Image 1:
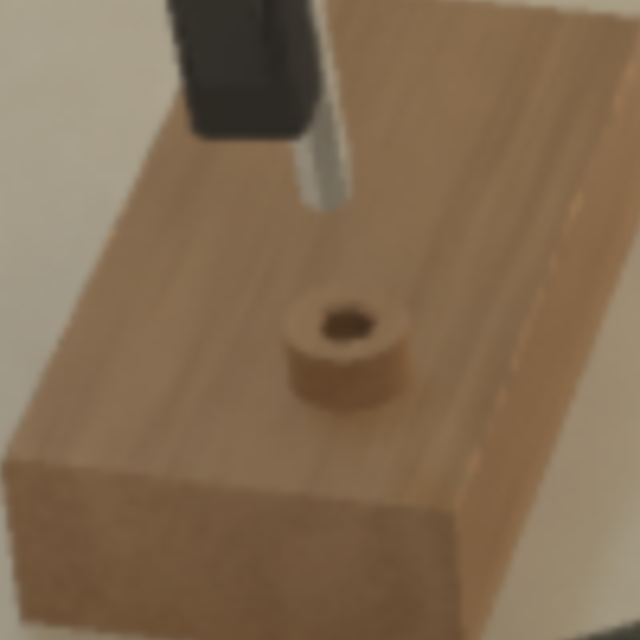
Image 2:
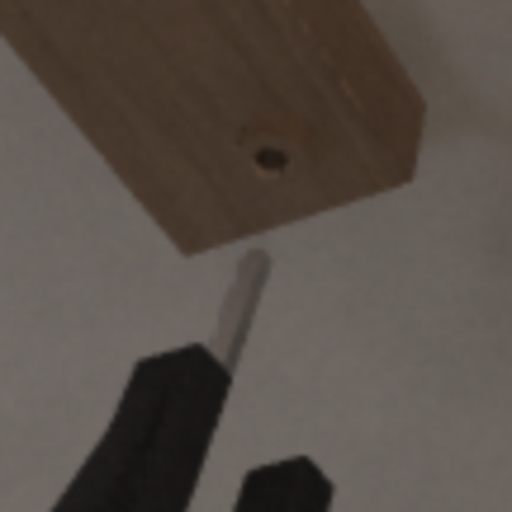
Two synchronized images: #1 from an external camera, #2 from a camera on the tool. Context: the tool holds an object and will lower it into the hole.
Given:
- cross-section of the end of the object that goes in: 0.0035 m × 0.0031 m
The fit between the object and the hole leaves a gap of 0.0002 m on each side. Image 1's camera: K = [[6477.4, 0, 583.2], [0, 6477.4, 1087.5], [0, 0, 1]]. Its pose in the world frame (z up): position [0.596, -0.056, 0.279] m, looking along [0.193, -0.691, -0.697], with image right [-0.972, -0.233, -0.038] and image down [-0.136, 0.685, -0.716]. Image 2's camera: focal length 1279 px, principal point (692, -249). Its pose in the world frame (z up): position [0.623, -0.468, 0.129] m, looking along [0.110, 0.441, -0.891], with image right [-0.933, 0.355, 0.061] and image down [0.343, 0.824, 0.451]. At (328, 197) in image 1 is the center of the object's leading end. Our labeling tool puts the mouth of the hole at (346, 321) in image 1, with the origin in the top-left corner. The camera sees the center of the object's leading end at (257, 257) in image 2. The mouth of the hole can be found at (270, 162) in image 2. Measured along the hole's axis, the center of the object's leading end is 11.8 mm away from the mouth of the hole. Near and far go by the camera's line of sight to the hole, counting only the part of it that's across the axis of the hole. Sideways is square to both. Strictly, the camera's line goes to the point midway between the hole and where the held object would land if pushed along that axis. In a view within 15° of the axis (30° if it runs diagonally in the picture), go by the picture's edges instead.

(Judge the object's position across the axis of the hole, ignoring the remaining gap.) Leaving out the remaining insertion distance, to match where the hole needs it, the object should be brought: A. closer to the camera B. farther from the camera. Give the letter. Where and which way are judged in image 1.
B
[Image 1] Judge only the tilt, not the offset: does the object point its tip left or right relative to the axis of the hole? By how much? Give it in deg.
Right, 4.2 deg
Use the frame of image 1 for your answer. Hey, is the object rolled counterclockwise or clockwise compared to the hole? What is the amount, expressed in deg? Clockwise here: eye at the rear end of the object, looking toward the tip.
Hard to tell from this view: probably between 16.0 deg clockwise and 22.0 deg counterclockwise. I'd look again from closer, or from another side.
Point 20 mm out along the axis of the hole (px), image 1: (326, 71)
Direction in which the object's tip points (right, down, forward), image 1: [0.11, 0.72, 0.69]
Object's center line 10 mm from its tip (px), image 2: (227, 340)
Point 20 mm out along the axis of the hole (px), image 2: (223, 309)
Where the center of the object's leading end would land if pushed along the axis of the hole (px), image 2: (282, 175)
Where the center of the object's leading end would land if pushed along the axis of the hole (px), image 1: (340, 343)
